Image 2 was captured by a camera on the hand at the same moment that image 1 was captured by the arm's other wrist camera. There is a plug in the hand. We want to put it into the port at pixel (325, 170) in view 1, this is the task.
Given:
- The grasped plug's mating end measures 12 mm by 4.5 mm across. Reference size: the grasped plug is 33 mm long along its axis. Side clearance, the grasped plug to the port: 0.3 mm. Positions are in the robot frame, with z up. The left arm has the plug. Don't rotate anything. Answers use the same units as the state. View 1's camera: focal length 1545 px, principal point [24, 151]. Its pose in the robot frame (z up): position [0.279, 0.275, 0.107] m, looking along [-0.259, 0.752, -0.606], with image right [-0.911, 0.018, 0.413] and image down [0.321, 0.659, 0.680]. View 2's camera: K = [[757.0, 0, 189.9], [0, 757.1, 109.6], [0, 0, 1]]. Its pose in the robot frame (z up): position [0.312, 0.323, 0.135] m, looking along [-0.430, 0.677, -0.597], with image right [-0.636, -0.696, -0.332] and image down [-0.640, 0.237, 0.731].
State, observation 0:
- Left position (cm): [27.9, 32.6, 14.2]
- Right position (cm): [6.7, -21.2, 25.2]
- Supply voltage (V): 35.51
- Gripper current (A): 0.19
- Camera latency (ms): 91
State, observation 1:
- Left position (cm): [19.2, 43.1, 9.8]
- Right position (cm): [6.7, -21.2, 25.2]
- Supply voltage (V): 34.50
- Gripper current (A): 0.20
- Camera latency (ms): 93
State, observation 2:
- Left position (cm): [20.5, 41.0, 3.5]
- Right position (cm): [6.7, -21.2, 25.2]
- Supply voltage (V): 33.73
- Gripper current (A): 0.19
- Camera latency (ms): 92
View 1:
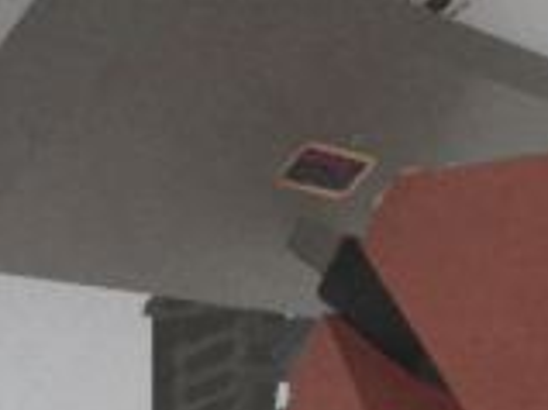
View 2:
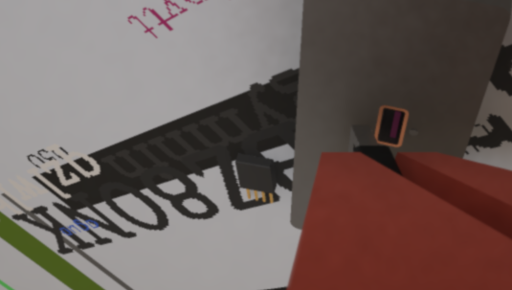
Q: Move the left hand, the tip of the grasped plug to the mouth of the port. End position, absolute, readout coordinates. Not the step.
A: [20.3, 40.3, 2.9]
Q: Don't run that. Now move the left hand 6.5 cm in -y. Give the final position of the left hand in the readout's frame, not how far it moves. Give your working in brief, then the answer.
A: Now at [20.5, 41.0, 3.5]
Move by [0.0, -6.5, 0.0]
x: 20.5 + 0.0 = 20.5
y: 41.0 - 6.5 = 34.5
z: 3.5 + 0.0 = 3.5
Final answer: [20.5, 34.5, 3.5]
